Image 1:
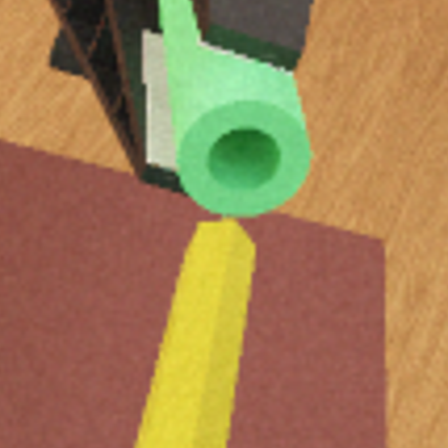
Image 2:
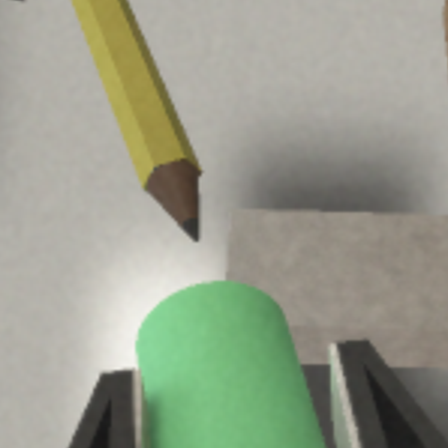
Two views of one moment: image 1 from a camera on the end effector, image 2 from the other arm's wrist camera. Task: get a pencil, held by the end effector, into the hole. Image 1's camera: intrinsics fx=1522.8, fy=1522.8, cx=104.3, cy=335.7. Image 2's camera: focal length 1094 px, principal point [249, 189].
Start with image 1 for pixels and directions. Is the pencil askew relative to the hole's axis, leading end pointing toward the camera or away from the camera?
away

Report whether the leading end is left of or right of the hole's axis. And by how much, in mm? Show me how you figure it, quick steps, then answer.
Leading end at [227, 217], hole at [243, 159]
Gap along the axis ≈ 15.4 mm
Pushed straight in, it lands at [218, 156]
Its miss has a component of 24.8 px left
Scale that way ≈ 7.38 px/mm
Offset = 24.8 / 7.38 = 3.4 mm
Final answer: left, 3.4 mm

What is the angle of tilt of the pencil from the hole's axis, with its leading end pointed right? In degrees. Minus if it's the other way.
7

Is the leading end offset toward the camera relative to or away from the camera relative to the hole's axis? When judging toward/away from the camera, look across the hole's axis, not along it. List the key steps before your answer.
Image 1: leading end at [227, 217], hole at [243, 159]
Image 2: leading end at [196, 239], hole at [212, 340]
Let g be the gap along the axis, d the offset away from image 1's camera, and s the offset to the right in image 1
s ≈ -3.4 mm
In image 1 it looks 6.9 mm out along the axis: 0.52 g + 0.86 d + 0.01 s = 6.9
In image 2 it looks 13.1 mm out along the axis: 0.68 g - 0.41 d - 0.61 s = 13.1
Solving: g = 15.4 mm, d = -1.3 mm
Final answer: toward
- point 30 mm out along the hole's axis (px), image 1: [266, 286]
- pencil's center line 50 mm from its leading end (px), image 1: [191, 394]
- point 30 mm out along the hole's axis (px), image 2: [181, 198]
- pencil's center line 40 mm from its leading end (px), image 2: [119, 50]
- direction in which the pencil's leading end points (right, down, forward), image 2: [0.32, 0.69, -0.64]
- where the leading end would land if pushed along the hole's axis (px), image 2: [214, 317]
